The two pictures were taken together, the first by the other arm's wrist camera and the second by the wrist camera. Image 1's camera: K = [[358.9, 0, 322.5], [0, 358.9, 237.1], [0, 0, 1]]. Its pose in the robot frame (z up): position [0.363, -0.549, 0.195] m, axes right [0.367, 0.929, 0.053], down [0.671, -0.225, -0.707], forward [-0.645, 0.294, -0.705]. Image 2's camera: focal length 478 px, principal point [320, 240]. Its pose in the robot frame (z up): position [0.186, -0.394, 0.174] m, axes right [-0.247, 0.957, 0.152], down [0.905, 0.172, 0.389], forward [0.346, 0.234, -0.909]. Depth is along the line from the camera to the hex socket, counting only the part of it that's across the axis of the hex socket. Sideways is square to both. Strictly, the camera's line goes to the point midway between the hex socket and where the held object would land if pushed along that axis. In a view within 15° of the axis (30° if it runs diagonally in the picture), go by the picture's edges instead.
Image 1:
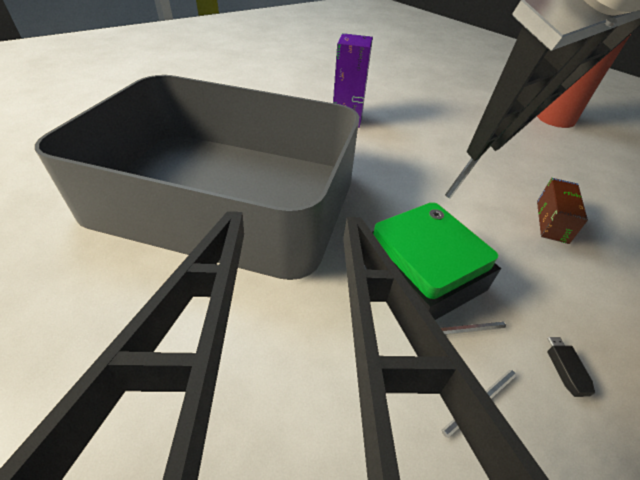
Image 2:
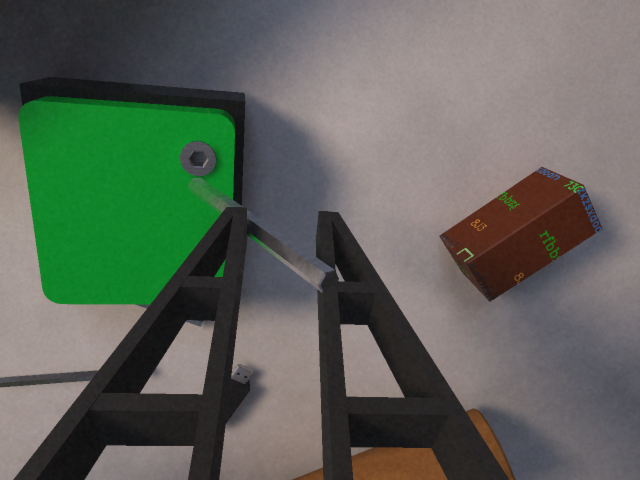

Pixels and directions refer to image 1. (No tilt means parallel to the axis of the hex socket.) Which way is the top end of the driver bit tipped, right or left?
It's tipped right.

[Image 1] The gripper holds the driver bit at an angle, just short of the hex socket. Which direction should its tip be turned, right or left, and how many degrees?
Right, 15 degrees

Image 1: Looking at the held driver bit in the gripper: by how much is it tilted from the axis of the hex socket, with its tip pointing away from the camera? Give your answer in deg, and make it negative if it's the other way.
-22

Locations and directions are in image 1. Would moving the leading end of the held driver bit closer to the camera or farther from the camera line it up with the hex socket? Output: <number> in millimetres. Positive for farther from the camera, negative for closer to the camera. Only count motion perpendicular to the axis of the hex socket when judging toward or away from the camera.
+0.9

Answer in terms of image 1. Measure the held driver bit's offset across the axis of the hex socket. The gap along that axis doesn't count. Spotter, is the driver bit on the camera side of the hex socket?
Yes

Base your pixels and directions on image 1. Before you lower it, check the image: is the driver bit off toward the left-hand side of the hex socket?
No

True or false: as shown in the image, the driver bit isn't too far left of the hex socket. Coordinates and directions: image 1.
True
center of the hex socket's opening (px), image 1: [436, 213]
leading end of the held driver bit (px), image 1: [447, 196]
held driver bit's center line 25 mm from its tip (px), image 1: [471, 163]
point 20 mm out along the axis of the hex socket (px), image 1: [445, 190]
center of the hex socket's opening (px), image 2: [198, 159]
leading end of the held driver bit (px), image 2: [195, 184]
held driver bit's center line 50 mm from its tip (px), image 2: [304, 263]
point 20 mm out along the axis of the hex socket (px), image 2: [191, 178]
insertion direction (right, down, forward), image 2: [-0.15, -0.39, 0.91]
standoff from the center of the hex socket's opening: 16.7 mm
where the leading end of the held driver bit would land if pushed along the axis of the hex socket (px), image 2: [200, 168]
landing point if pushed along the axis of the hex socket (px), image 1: [440, 215]
